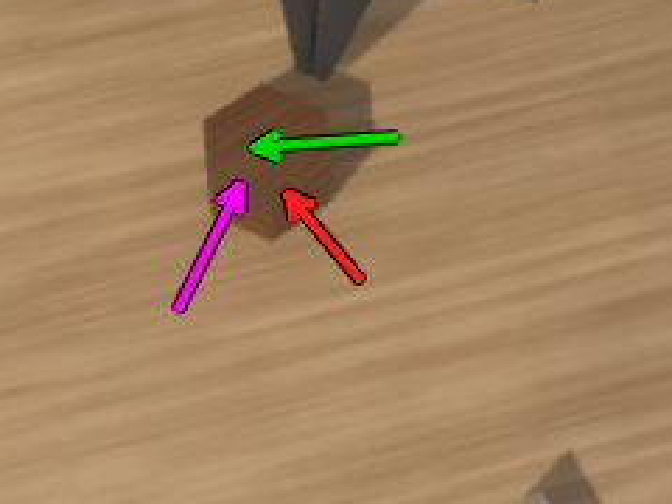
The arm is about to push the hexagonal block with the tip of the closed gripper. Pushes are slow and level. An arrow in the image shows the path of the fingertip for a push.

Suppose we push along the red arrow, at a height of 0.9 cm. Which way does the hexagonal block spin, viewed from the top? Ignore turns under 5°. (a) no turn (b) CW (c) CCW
a
